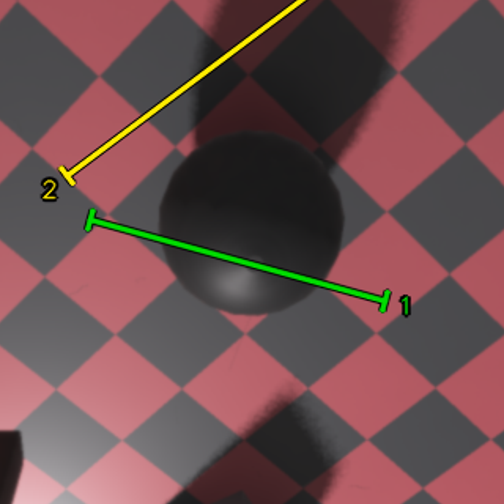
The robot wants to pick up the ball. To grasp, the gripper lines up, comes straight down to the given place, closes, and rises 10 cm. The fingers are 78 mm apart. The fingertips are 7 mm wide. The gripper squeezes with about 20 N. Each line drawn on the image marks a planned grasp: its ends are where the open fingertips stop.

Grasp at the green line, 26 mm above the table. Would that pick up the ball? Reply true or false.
true
